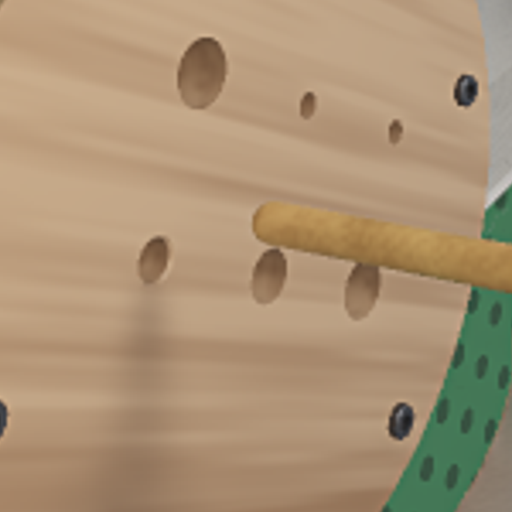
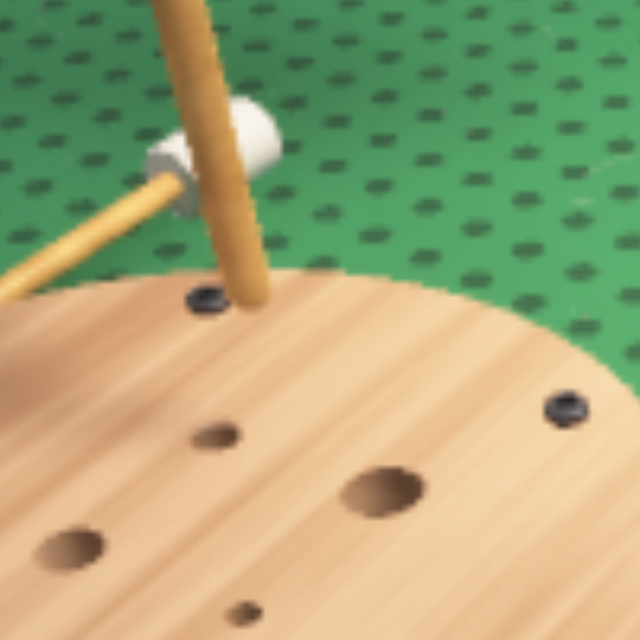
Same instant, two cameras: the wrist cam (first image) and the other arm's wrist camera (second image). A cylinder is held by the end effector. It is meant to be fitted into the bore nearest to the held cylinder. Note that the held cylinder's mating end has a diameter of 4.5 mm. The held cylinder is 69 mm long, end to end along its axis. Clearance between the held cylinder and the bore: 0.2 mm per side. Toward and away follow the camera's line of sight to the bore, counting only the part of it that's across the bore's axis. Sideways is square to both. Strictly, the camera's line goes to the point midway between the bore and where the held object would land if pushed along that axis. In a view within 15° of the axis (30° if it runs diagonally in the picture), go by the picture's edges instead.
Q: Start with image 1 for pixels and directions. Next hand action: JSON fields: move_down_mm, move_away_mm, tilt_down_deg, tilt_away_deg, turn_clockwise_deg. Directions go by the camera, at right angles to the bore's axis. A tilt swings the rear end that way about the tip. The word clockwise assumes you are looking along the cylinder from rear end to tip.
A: {"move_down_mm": 6.3, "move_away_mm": 3.3, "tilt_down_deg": 0, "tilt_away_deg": 0, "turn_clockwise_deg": 0}
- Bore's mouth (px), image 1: [156, 261]
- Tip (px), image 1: [256, 219]
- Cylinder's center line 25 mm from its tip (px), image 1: [456, 258]
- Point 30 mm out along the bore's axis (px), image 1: [377, 309]
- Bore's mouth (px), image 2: [214, 436]
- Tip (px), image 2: [252, 308]
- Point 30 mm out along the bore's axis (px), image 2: [140, 162]
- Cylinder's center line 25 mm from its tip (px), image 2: [192, 58]
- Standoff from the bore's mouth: 14.8 mm
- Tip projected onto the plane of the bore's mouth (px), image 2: [283, 436]
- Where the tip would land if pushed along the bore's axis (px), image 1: [152, 199]
